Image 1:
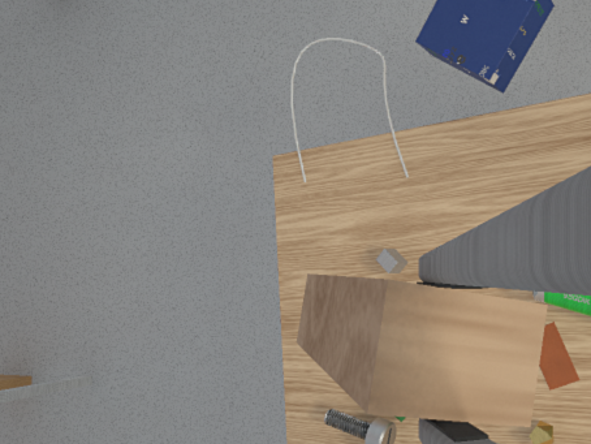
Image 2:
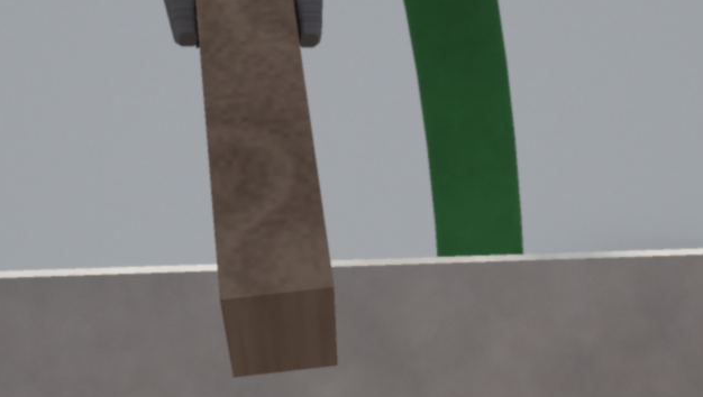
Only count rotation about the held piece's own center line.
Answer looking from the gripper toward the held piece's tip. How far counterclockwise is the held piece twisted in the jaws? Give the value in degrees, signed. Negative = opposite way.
-9.2

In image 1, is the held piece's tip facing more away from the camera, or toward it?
away

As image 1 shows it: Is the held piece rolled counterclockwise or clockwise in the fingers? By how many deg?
clockwise, 9.2°

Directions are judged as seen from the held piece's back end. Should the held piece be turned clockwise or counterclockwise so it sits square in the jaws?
counterclockwise
